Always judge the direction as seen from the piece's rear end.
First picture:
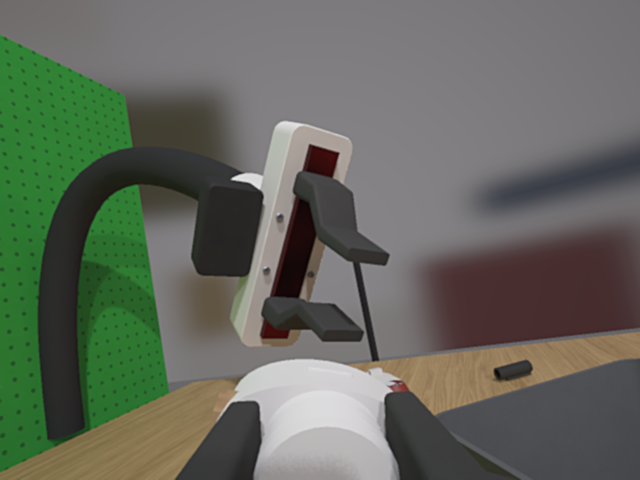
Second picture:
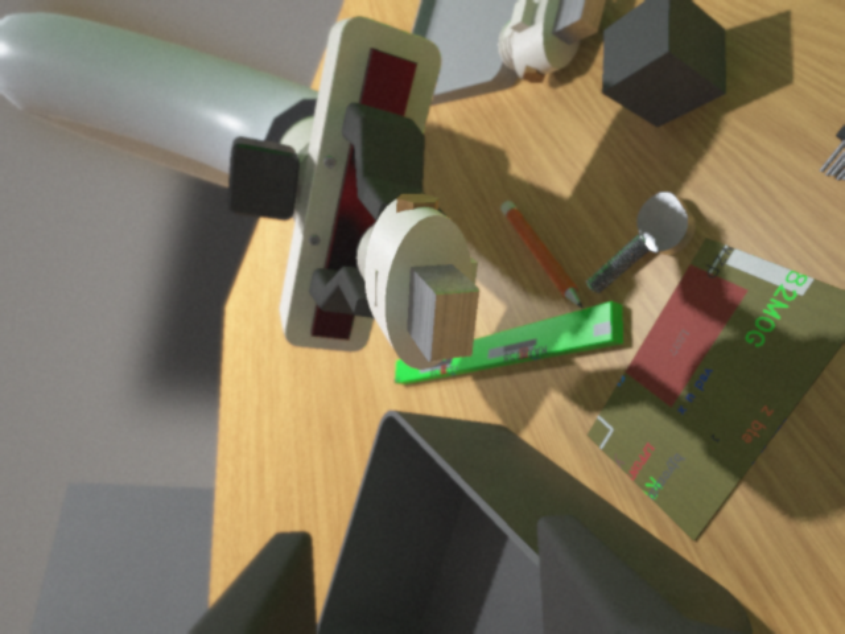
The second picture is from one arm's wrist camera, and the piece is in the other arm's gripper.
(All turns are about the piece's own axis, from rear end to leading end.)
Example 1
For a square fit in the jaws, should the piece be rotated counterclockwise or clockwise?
counterclockwise
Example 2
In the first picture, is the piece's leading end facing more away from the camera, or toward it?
away
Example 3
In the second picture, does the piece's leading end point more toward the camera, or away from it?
toward
